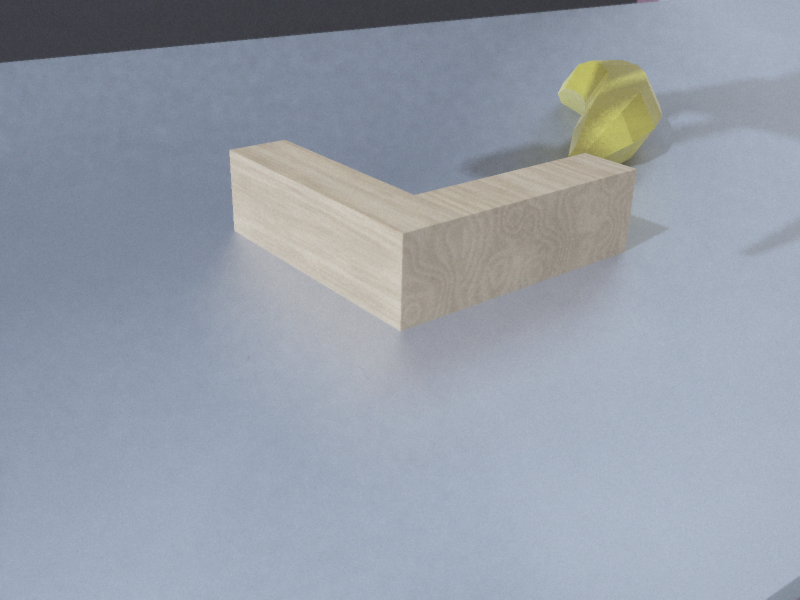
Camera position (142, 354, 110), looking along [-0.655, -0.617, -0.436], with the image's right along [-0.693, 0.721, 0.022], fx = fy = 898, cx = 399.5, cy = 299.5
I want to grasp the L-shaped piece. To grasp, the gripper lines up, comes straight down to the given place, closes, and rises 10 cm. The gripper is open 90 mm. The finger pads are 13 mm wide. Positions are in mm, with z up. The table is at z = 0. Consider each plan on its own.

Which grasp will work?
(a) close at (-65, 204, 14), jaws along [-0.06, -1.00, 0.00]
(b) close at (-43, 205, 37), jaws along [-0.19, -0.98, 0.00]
(a)
